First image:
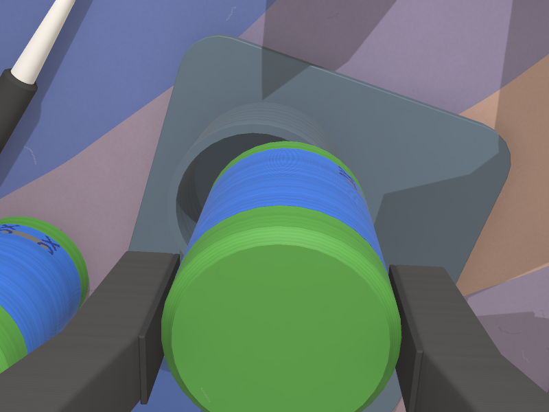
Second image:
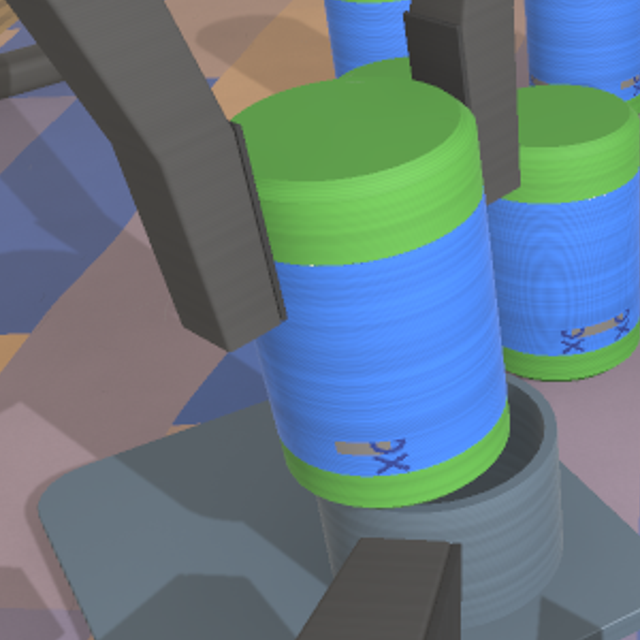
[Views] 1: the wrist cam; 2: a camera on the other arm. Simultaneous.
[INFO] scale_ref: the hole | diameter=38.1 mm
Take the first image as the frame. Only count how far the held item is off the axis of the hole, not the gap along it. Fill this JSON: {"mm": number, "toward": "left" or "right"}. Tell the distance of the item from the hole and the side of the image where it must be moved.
{"mm": 7.3, "toward": "left"}
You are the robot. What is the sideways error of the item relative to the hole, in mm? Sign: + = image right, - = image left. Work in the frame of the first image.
+7.3 mm
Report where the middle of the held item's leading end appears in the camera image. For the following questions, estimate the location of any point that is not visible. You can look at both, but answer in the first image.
[286, 217]
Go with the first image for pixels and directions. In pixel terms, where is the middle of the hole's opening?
[255, 212]
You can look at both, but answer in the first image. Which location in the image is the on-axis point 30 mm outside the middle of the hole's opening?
[239, 265]
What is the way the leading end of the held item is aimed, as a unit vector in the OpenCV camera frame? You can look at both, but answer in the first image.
[0.03, -0.33, 0.94]
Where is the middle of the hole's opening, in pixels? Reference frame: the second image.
[432, 432]
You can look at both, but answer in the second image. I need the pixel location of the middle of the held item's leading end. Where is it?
[399, 441]
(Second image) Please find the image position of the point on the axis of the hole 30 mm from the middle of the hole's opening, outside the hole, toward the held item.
[412, 277]
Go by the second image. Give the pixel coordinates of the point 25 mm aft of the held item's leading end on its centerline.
[375, 313]
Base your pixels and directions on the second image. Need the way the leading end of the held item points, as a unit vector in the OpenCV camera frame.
[0.07, 0.77, 0.63]
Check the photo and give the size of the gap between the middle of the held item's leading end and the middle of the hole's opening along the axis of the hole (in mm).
2.5 mm
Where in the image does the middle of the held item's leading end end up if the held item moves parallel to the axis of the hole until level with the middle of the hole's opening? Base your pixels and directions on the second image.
[401, 453]
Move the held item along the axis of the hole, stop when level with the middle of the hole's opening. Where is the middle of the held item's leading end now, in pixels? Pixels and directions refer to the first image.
[287, 213]
